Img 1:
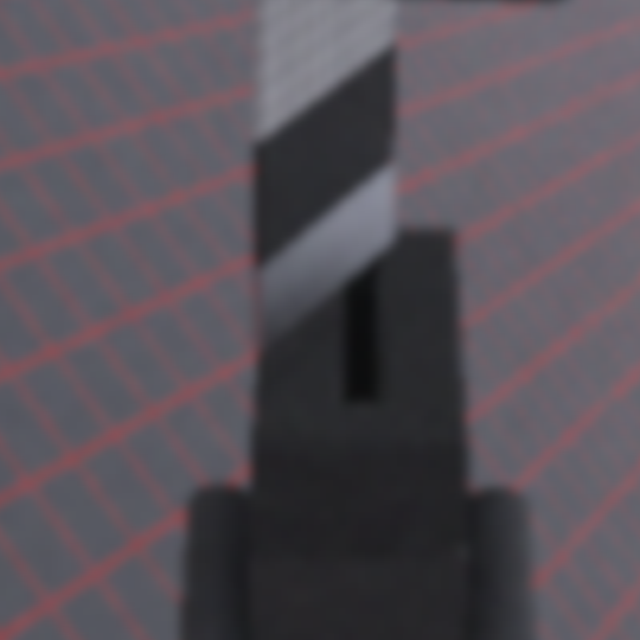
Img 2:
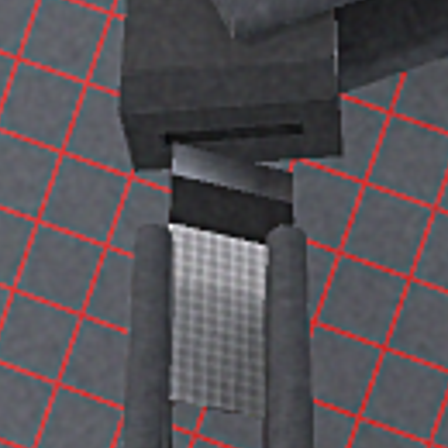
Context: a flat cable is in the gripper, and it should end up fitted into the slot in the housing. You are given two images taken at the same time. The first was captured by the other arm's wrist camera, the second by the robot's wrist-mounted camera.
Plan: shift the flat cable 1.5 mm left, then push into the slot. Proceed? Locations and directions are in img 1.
Not yet. That move goes the wrong way. Twist the flat cable 27.2° counterclockwise, as seen from its tail end. Move the flat cable 1.5 mm right. Then slide it straight in.
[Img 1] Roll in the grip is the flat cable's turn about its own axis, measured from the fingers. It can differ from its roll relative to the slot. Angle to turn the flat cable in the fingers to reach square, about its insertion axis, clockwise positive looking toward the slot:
-19.8°
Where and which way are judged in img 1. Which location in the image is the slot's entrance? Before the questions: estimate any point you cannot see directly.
(360, 324)
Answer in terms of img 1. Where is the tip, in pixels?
(326, 291)
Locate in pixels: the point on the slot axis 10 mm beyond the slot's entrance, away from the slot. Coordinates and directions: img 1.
(362, 123)
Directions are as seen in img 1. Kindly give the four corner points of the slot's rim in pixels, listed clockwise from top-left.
(343, 256), (378, 257), (379, 399), (340, 399)
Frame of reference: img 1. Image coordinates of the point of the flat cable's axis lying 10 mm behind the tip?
(327, 87)
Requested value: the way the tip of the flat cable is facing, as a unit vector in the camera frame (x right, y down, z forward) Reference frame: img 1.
[0.00, 0.89, 0.45]
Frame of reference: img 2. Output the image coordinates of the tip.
(232, 158)
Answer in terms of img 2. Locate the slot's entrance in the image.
(232, 136)
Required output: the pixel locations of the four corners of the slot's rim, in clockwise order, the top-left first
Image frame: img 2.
(162, 135), (300, 125), (302, 136), (164, 146)
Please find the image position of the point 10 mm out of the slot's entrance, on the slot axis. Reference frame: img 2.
(231, 214)
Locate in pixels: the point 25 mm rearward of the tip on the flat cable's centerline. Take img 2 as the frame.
(231, 373)
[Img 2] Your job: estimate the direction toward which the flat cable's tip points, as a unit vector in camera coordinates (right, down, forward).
[0.02, -0.74, 0.67]
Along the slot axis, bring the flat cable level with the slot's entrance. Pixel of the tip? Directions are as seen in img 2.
(232, 146)
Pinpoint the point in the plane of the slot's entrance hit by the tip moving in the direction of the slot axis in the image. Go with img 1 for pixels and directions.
(326, 323)
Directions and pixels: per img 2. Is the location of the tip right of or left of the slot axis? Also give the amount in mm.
Right, 0.1 mm
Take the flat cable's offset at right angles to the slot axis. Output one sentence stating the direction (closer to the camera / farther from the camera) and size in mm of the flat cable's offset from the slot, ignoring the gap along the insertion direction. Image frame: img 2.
The flat cable is 1.6 mm farther from the camera.
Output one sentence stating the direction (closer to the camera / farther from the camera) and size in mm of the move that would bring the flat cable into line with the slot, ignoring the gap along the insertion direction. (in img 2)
Move it 1.6 mm closer to the camera.
